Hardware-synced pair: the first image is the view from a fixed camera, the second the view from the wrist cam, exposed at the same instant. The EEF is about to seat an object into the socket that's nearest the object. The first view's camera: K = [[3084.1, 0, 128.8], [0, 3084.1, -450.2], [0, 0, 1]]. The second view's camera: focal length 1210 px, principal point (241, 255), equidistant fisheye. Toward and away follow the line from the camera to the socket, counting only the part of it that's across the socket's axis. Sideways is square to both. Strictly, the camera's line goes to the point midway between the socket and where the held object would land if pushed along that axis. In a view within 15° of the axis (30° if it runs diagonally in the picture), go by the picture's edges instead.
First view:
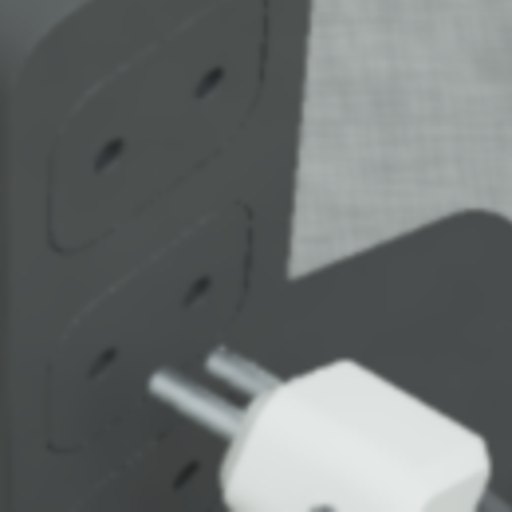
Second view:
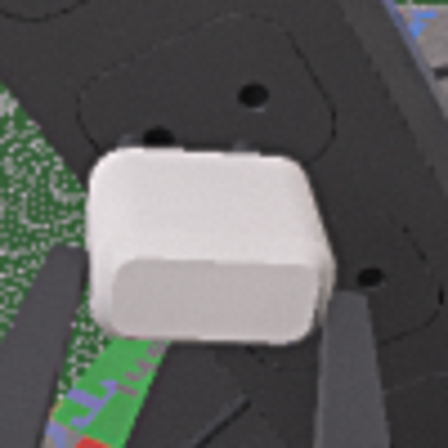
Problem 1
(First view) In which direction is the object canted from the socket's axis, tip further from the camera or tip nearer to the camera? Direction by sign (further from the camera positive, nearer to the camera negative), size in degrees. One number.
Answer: -6
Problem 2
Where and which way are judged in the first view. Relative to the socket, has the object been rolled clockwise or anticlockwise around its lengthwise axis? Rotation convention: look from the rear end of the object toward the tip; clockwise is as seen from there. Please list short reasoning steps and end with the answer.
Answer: Across its tip, its midline runs from (178, 380) to (189, 355)
Matched to the socket, that would run from (183, 376) to (184, 359)
So it's rolled about 38° clockwise
Answer: Clockwise
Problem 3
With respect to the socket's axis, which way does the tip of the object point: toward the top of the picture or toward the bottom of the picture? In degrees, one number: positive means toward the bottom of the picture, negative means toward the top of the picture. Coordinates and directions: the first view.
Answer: 10
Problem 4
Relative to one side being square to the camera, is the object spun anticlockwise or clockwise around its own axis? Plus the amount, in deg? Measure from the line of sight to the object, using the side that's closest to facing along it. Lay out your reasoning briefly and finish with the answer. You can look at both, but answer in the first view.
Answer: Across its tip, its midline runs from (178, 380) to (189, 355)
Square to the camera, that would run from (176, 380) to (191, 355)
So it's rolled about 20° anticlockwise
Answer: Anticlockwise, 20°
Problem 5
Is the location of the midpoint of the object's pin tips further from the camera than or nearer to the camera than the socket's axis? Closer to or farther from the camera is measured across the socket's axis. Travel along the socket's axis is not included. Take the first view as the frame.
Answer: Nearer
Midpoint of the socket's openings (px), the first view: (150, 328)
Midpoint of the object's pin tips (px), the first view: (184, 368)
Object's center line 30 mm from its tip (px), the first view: (359, 474)
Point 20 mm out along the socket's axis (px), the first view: (246, 413)
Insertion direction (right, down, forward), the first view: [-0.68, -0.47, 0.56]
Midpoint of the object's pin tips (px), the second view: (187, 147)
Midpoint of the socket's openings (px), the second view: (206, 119)
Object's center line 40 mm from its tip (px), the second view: (212, 287)
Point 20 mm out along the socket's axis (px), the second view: (197, 188)
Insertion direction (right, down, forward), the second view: [0.05, -0.64, 0.77]
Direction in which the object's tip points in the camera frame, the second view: [-0.12, -0.56, 0.82]
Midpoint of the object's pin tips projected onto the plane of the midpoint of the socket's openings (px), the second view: (192, 117)
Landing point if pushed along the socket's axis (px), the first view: (141, 329)
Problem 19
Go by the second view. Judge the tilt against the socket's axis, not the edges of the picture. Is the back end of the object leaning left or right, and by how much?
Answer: Right, 9°
